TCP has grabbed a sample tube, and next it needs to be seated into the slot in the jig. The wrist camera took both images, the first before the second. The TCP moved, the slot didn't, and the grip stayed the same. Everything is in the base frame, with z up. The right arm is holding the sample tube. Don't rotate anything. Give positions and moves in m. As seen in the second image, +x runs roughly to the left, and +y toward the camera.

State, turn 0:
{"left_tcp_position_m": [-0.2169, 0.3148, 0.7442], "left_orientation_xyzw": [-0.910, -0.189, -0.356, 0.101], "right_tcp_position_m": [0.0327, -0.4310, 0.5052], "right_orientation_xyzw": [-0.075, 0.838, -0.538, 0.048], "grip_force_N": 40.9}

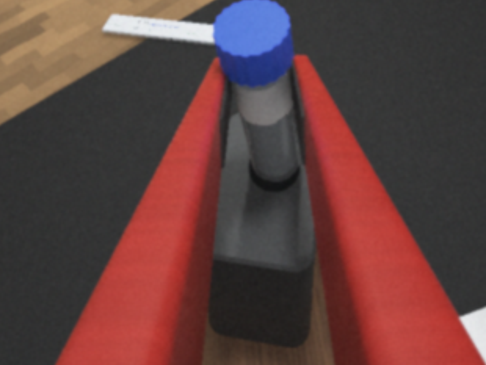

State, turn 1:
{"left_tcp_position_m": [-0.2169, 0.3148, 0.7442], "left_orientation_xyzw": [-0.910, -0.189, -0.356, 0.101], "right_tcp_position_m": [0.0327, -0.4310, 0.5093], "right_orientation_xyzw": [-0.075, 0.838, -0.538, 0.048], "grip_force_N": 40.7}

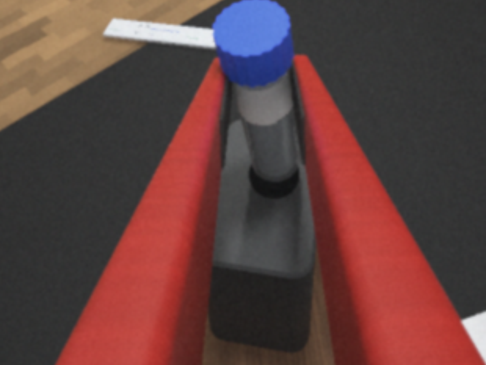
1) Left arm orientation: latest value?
[-0.910, -0.189, -0.356, 0.101]
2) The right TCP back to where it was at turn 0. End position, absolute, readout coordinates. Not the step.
[0.0327, -0.4310, 0.5052]
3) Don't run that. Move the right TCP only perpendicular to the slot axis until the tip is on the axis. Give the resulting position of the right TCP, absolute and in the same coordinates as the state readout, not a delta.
[0.0333, -0.4291, 0.5093]
